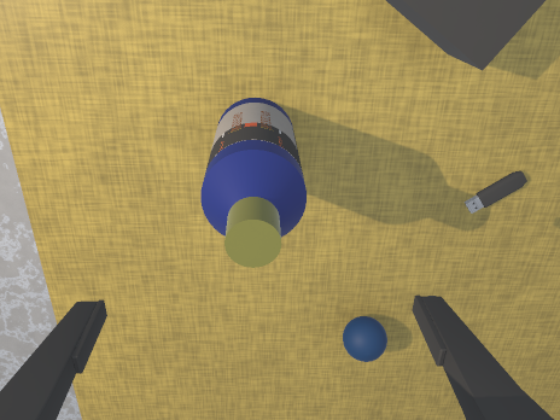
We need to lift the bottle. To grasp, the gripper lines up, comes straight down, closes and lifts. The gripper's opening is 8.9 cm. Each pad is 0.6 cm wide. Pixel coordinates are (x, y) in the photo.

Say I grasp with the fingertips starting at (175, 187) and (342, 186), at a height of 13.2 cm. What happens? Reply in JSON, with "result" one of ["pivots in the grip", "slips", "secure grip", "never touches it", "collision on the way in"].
{"result": "slips"}
